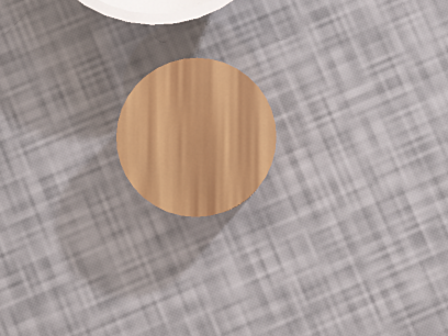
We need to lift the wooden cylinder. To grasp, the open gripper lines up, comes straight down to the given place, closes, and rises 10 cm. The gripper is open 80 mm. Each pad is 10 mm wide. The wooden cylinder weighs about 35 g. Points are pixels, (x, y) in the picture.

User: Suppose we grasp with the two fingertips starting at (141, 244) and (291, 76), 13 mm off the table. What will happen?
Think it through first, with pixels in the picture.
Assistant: Way in: clear.
The fingers overlap it by 14 mm from their tips.
Width at the pads: 50 mm
Once gripped, the pads press on it about 10° from head-on.
Weight: about 35 g
Center of mass: (200, 142), 9 mm horizontally from the middle of where it's gripped
The pads can hold that.
Answer: It's held firmly, and lifts cleanly.
